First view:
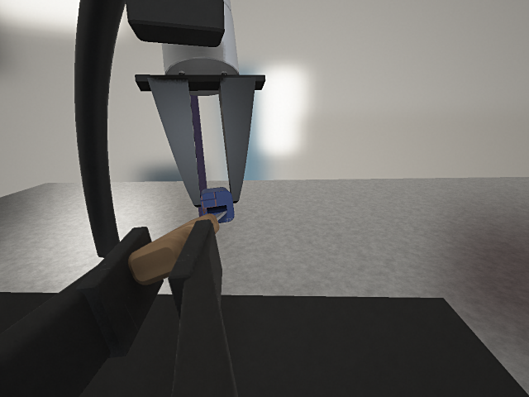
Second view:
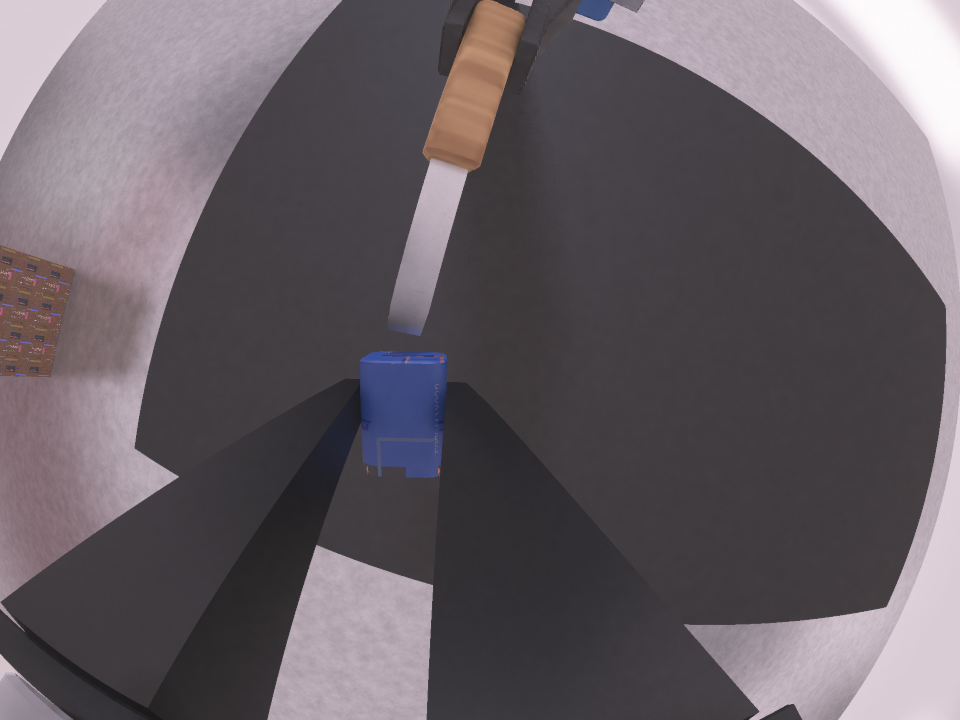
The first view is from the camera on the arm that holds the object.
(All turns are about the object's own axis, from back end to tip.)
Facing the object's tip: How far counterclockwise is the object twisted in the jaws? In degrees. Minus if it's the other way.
-15
